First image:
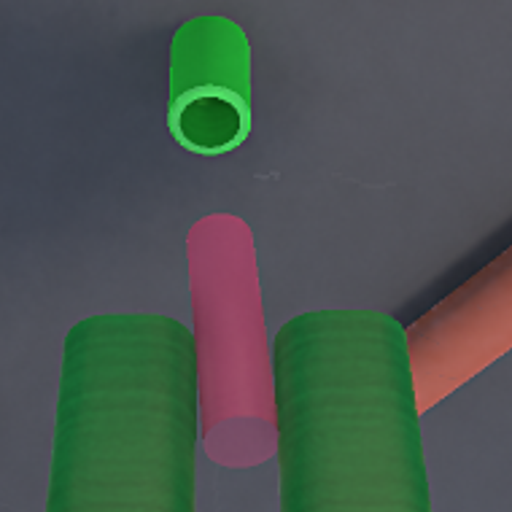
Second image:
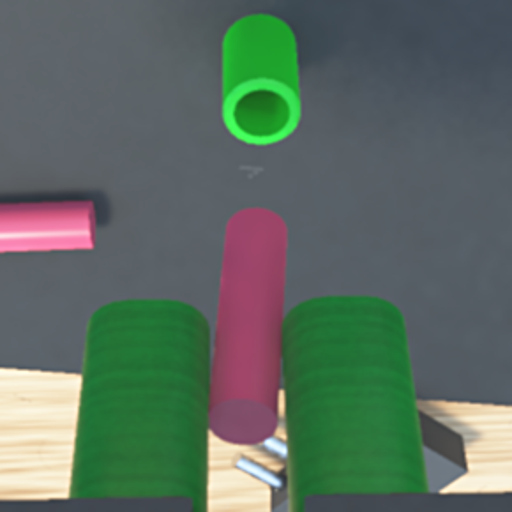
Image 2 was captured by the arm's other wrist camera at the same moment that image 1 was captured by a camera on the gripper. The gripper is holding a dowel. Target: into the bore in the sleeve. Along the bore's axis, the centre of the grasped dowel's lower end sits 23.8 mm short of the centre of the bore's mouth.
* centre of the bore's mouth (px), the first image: (209, 122)
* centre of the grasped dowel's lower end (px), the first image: (219, 240)
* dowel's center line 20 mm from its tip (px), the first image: (233, 364)
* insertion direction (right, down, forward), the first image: [0.00, -0.71, 0.71]
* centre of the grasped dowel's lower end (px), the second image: (256, 231)
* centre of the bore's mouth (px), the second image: (261, 113)
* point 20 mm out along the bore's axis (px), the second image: (265, 207)
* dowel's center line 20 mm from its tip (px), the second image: (247, 349)
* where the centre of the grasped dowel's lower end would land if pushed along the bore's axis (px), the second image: (253, 118)
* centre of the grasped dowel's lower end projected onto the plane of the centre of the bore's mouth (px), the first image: (218, 117)
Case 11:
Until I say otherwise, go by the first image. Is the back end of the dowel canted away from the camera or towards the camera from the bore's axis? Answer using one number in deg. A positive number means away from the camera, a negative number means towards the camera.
-0.5
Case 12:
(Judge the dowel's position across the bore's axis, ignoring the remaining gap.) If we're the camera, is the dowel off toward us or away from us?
toward us
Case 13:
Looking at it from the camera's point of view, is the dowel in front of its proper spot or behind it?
front
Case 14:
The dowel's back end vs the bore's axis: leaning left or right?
right
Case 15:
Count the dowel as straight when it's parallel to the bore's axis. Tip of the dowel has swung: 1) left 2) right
1
